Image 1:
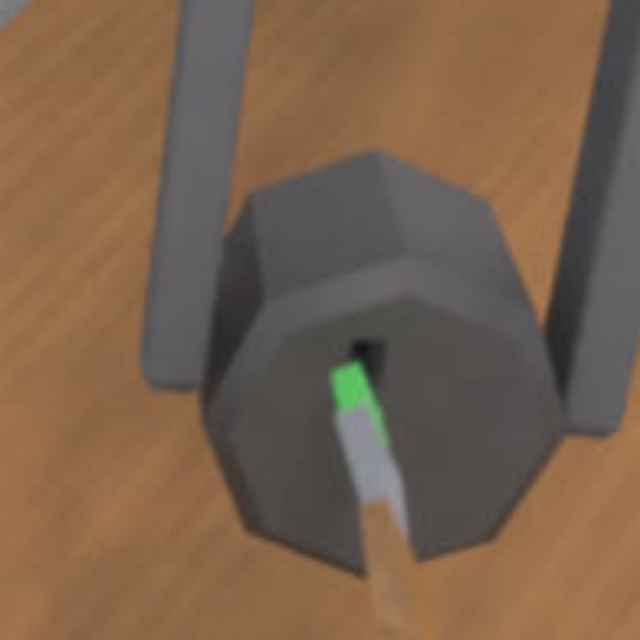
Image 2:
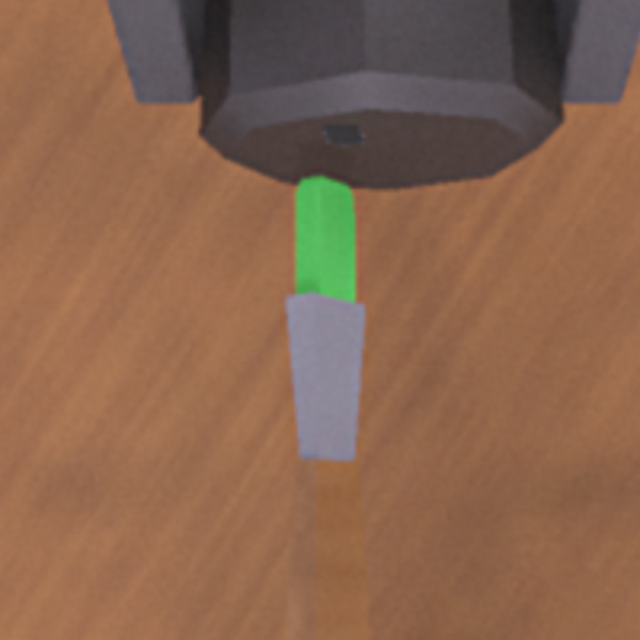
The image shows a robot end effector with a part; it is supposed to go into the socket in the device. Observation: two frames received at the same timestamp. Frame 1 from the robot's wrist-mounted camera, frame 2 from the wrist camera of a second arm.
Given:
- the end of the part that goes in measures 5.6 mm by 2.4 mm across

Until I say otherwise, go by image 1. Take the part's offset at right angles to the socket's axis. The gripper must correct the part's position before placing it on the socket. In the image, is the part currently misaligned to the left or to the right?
To the left
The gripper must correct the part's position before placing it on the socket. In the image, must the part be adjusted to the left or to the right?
To the right
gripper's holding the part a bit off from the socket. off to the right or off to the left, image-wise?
to the left
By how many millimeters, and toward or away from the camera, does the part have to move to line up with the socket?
1 mm away from the camera.
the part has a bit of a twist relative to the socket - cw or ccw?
ccw
